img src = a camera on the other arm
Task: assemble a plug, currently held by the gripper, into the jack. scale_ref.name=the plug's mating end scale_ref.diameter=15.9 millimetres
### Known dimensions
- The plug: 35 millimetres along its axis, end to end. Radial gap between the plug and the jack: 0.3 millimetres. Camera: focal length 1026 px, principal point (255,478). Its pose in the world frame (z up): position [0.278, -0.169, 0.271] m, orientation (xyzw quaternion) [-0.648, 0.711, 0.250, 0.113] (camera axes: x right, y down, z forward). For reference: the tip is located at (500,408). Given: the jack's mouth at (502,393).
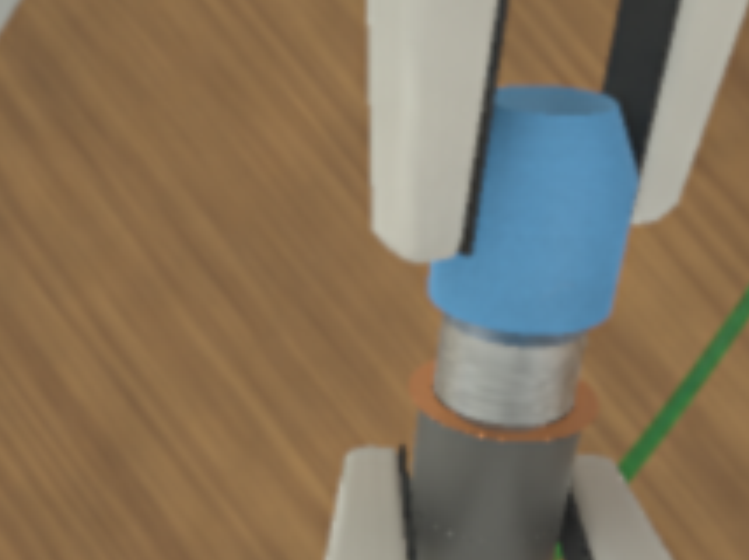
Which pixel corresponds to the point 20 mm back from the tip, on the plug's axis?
(527,243)
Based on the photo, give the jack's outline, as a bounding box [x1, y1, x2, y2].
[433, 362, 573, 428]
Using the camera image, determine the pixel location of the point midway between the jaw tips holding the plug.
(528,231)
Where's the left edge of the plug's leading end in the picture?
(452,402)
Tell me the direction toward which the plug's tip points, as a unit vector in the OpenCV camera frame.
[-0.01, 0.84, 0.54]
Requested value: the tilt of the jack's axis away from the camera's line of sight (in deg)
63
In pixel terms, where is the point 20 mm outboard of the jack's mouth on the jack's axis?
(528,231)
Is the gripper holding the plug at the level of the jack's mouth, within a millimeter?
Yes
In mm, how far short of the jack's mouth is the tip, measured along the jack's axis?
0.2 mm
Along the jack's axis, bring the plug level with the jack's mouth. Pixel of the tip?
(499,409)
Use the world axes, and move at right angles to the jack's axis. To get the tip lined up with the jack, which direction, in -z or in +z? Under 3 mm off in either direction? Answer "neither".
-z
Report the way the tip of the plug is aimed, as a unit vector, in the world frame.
[-0.91, 0.31, -0.28]
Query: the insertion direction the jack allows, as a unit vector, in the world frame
[-0.91, 0.31, -0.28]
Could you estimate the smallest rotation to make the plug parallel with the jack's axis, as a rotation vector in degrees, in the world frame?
[0, 0, 0]
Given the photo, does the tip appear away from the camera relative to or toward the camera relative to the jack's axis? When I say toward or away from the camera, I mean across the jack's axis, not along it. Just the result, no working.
Toward
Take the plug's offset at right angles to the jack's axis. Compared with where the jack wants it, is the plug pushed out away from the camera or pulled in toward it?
Pulled in
